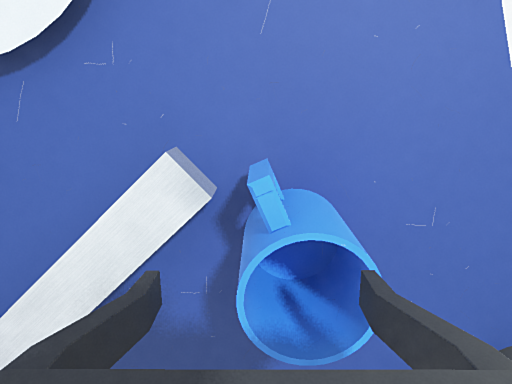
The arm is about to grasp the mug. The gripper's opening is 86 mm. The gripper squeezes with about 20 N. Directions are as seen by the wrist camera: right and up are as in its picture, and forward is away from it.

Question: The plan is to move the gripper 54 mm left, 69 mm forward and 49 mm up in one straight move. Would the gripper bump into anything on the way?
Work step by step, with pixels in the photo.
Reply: Path of the gripper's tip: (260, 287) to (173, 180)
Height above the table: 104 mm to 26 mm
After 21 mm, a finger hits the mug at (328, 241).
Answer: Yes.
